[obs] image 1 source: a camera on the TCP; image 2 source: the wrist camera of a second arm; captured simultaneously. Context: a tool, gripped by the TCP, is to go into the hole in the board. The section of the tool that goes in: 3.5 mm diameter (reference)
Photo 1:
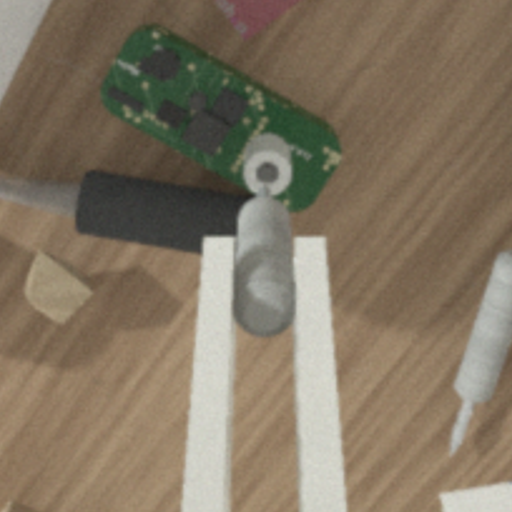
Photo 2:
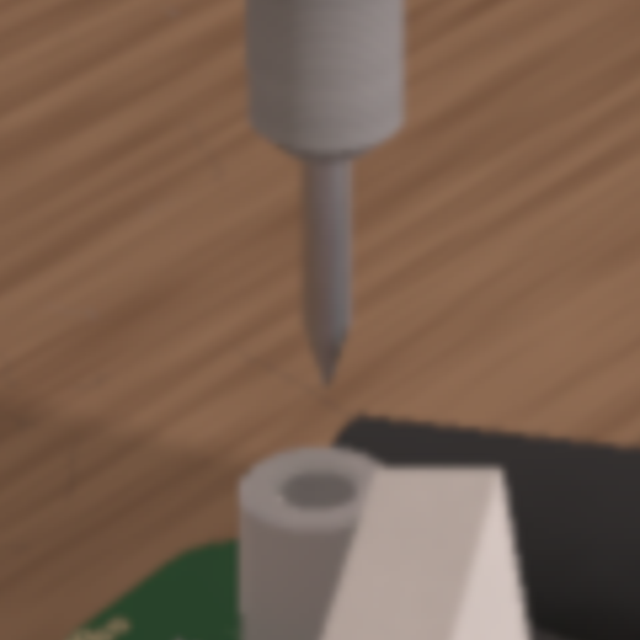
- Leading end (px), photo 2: [327, 385]
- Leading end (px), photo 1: [264, 186]
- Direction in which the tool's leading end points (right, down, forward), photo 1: [0.00, -0.34, 0.94]
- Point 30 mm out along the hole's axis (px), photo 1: [267, 218]
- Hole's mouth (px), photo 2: [317, 485]
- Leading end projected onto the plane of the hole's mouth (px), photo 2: [327, 484]
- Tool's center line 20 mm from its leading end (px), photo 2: [325, 144]
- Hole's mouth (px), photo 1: [267, 173]
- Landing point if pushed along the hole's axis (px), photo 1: [264, 174]

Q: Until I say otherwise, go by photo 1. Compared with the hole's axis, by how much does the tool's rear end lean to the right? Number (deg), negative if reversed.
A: 0
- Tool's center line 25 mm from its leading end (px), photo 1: [264, 225]
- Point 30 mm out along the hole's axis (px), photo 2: [314, 128]
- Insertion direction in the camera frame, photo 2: [-0.12, 0.87, 0.48]
